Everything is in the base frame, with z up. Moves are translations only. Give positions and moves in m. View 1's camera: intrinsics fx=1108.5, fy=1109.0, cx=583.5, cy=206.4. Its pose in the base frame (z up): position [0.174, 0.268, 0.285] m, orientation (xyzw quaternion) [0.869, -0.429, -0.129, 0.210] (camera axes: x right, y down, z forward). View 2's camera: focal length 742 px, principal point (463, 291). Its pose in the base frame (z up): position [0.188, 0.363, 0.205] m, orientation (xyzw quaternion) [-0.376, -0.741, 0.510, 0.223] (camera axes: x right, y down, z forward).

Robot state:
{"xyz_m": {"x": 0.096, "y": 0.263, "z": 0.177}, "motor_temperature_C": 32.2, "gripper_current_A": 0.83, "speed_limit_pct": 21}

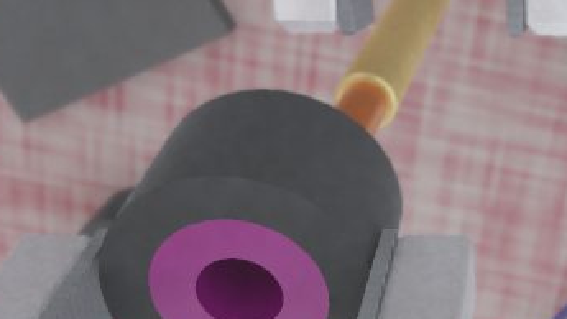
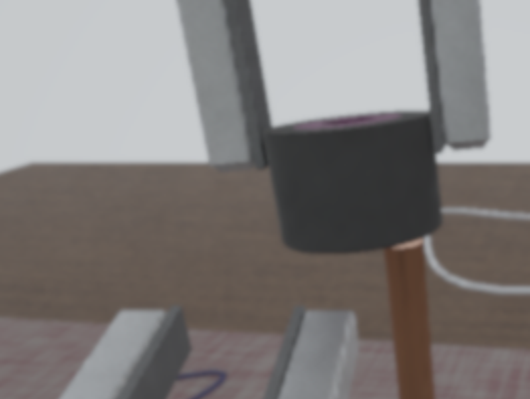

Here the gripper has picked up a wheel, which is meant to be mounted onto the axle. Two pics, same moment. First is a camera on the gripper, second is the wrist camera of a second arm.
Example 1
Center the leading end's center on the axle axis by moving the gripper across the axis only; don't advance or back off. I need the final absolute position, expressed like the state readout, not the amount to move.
{"x": 0.081, "y": 0.258, "z": 0.177}
